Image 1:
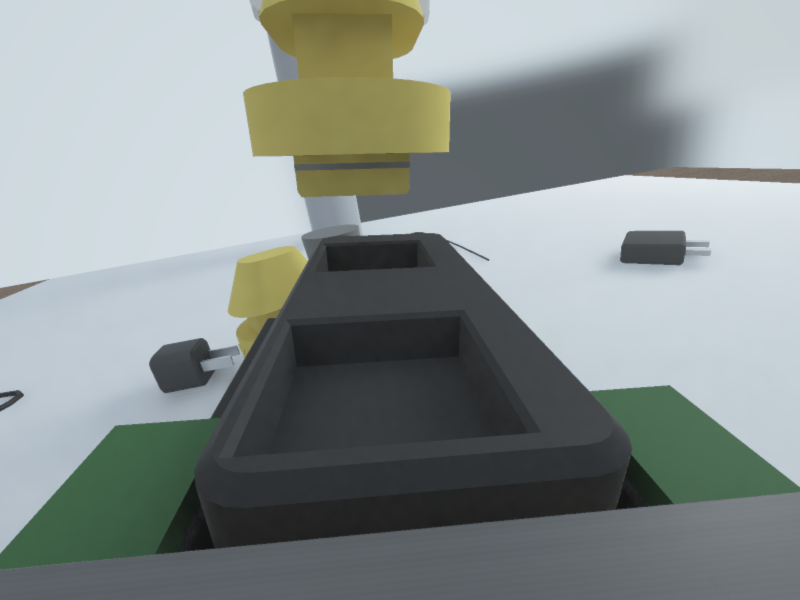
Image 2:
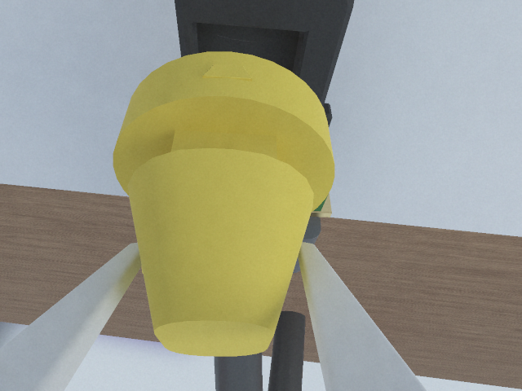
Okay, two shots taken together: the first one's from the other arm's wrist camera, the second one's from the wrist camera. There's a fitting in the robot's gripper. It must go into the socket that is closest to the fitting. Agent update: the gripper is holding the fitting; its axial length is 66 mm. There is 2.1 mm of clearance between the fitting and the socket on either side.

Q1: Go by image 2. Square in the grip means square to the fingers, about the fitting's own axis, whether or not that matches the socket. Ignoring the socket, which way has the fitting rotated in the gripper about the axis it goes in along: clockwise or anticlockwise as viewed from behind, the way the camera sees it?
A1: clockwise

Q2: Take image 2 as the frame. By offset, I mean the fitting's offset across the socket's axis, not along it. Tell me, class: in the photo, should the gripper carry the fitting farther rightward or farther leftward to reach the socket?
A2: It should carry it farther rightward.
